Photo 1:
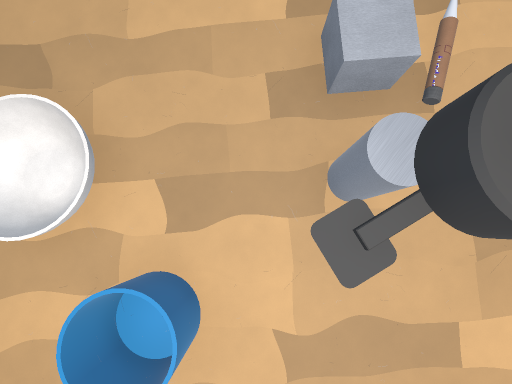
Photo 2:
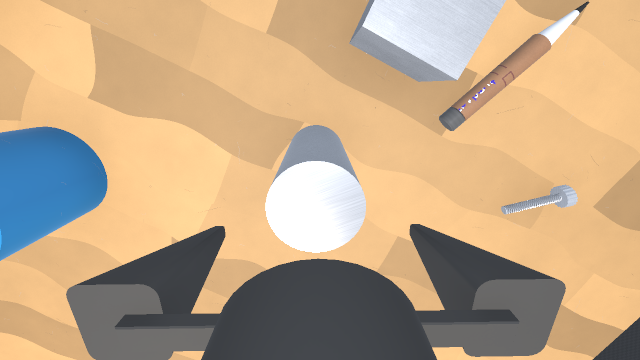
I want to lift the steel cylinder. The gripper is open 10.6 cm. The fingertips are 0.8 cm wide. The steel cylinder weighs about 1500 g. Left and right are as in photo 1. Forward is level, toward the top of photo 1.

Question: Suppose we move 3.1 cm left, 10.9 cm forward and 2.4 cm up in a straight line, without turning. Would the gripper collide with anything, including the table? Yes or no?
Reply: No
